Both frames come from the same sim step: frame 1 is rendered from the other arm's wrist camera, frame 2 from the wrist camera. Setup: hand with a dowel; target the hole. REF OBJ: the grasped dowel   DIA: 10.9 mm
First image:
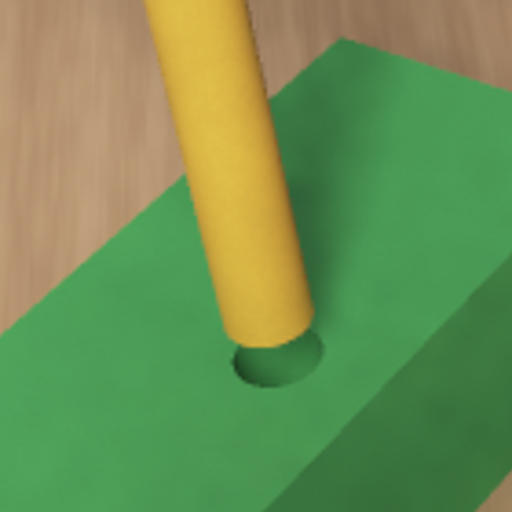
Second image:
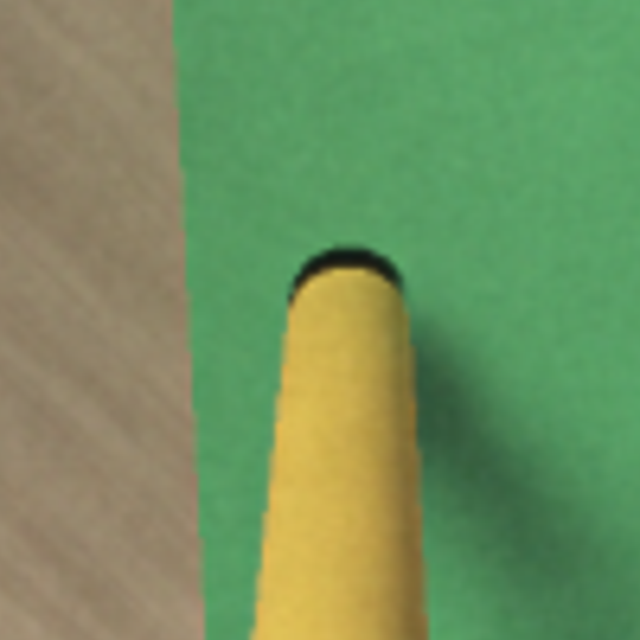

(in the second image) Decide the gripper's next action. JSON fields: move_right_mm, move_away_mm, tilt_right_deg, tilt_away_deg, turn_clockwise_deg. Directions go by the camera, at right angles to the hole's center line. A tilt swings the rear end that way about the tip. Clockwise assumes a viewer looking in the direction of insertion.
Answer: {"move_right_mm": 0.0, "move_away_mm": 0.1, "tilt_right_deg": 0, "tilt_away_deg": 0, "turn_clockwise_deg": 0}
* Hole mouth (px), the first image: (278, 355)
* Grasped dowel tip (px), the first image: (268, 316)
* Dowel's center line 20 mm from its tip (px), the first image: (239, 189)
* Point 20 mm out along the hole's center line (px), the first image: (249, 231)
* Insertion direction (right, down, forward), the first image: [0.06, 0.78, 0.62]
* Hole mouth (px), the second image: (349, 302)
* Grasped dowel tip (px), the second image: (348, 326)
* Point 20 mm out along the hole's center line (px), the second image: (347, 383)
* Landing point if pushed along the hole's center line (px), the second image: (349, 302)
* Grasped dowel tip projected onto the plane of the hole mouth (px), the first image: (277, 356)
